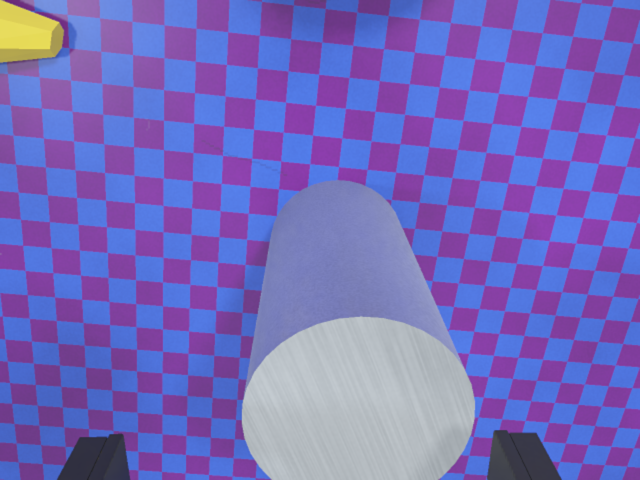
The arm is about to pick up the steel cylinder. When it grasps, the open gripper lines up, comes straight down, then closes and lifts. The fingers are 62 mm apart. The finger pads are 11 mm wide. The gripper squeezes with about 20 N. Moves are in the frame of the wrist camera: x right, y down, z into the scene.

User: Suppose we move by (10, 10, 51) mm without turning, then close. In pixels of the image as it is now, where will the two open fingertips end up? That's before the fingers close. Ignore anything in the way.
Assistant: (234, 421) and (472, 418)

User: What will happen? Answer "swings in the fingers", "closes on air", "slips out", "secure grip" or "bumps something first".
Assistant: slips out
